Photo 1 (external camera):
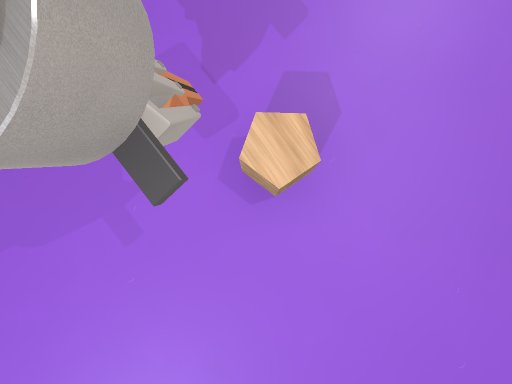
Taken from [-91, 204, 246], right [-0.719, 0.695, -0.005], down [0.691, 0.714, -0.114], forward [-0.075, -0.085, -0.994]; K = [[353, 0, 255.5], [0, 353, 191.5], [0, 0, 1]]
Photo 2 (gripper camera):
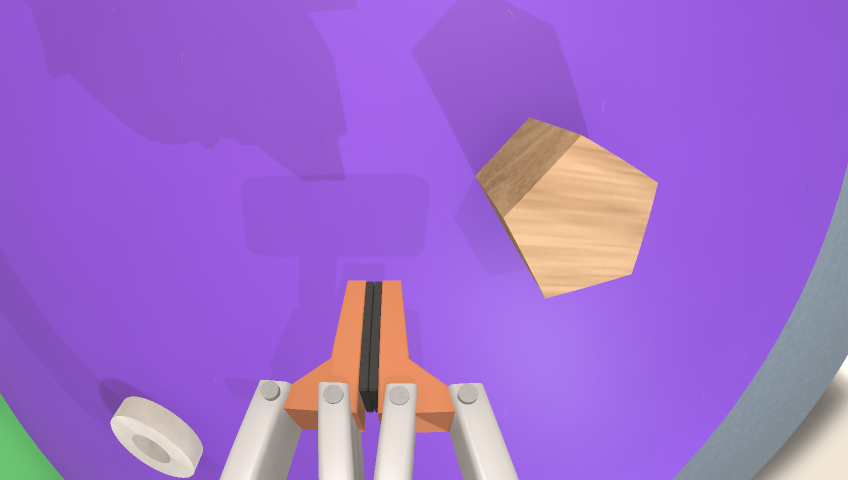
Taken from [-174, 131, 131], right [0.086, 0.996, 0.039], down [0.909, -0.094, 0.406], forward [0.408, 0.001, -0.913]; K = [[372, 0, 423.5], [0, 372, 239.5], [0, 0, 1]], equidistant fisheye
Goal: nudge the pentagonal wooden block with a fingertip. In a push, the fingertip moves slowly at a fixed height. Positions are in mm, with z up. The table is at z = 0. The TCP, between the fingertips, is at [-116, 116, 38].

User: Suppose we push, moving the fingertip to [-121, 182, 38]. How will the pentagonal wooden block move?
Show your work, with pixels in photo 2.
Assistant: The push goes from [376, 297] to [591, 258].
In photo 2, it goes mostly right.
The center of mass is at [560, 200]. Projected to the push's height, it's at [580, 217].
The push's line passes below the center of mass.
Pushing right, below the center of mass, turns it counterclockwise.
Answer: It slides, and turns counterclockwise by about 45° (seen from above).

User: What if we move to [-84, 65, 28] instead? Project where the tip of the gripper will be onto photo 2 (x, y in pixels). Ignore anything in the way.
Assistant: [264, 358]

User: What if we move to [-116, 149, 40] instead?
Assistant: [490, 289]

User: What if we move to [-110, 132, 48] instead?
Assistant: [436, 327]
